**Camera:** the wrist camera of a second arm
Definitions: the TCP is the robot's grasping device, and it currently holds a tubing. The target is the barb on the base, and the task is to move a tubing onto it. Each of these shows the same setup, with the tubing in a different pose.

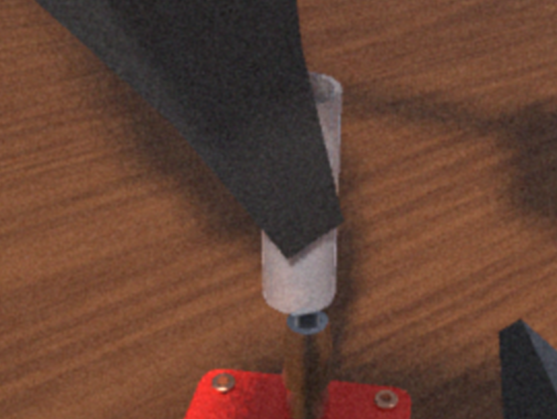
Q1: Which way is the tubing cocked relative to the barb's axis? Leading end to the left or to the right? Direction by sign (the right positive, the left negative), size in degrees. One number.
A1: 0
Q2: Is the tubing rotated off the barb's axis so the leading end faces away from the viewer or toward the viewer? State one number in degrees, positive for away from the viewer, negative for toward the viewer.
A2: 0
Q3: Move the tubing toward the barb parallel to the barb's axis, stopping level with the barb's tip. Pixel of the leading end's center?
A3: [299, 330]
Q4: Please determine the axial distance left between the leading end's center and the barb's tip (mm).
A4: 8.8

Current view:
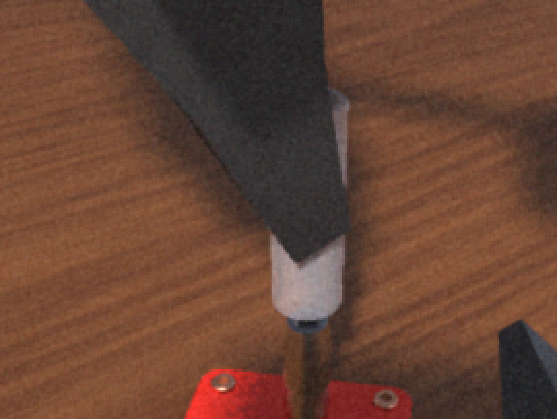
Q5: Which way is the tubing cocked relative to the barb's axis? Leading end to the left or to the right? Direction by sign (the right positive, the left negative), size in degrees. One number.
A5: 0
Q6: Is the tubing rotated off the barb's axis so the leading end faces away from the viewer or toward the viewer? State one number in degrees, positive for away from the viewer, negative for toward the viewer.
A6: -2
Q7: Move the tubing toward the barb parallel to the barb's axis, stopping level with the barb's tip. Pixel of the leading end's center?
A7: [307, 320]
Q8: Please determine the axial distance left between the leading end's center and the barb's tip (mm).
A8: 4.9

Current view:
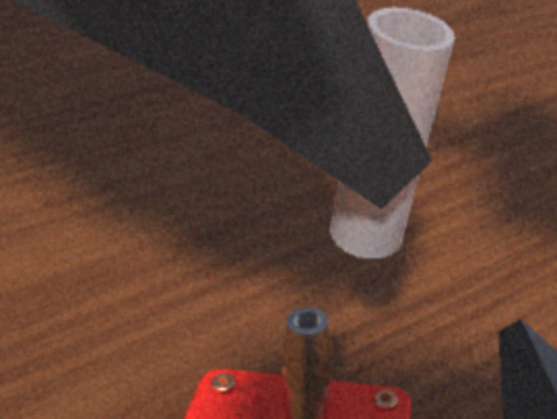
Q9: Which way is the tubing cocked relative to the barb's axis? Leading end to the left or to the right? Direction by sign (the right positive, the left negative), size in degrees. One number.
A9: -7
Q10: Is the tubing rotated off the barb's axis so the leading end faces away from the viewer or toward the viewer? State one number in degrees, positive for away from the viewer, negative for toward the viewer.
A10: 6
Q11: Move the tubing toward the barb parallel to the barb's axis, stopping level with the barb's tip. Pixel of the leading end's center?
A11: [360, 325]
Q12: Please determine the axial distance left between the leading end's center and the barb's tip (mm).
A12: 20.5

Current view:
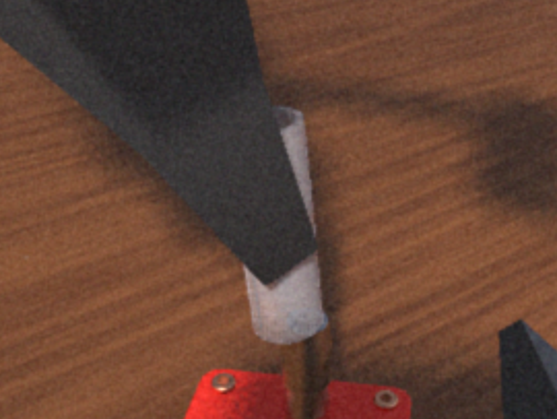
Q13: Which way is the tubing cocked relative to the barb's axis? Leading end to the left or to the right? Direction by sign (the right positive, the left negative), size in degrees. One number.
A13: 5
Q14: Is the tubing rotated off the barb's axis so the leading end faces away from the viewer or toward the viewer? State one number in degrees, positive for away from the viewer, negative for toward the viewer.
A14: -5
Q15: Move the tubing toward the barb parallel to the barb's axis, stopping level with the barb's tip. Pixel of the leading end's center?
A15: [288, 331]
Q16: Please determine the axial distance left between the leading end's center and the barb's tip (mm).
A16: 2.0

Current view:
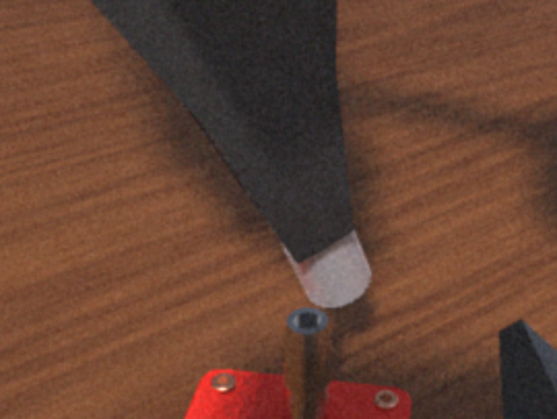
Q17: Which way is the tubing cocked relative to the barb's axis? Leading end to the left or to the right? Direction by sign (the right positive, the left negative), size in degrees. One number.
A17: 19
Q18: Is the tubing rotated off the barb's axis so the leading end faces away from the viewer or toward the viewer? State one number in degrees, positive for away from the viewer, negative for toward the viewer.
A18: 9
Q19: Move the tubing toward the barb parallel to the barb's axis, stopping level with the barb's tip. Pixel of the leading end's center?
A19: [337, 311]
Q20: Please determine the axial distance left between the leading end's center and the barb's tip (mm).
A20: 7.0

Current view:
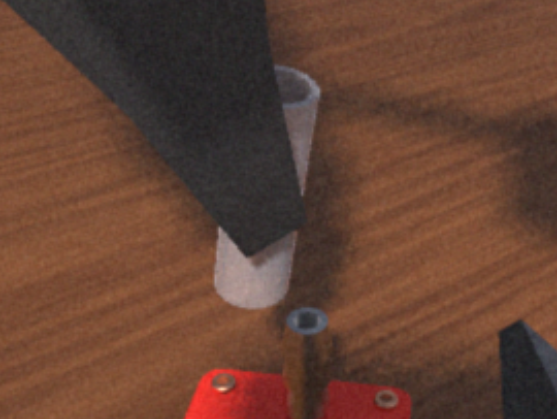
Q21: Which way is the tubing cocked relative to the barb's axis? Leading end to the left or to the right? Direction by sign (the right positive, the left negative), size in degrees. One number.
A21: -7
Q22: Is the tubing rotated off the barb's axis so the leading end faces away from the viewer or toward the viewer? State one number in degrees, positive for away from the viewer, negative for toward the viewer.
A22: 5
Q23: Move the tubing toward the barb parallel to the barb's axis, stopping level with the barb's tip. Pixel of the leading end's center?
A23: [253, 333]
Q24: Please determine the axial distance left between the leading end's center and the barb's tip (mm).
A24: 11.1

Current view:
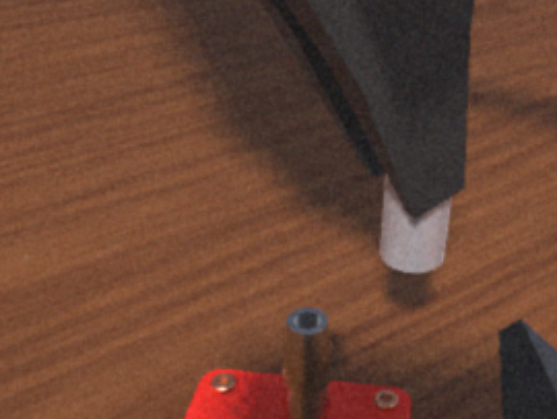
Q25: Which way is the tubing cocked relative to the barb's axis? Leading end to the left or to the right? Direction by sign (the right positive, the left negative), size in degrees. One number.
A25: 0
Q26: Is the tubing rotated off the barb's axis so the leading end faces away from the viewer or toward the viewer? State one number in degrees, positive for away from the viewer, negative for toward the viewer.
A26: 0
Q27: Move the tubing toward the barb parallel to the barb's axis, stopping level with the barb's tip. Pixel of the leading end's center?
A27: [409, 285]
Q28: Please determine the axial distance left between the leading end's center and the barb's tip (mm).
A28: 7.7
